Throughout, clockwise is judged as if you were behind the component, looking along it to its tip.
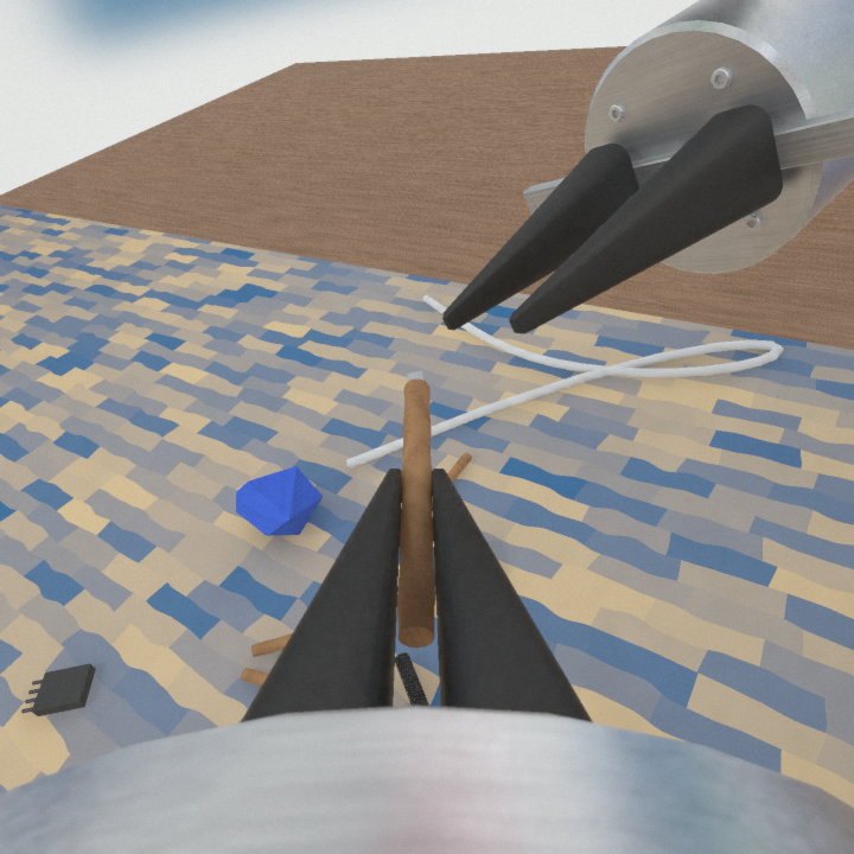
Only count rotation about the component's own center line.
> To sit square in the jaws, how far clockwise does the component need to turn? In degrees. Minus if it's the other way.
15
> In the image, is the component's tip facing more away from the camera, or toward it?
Away
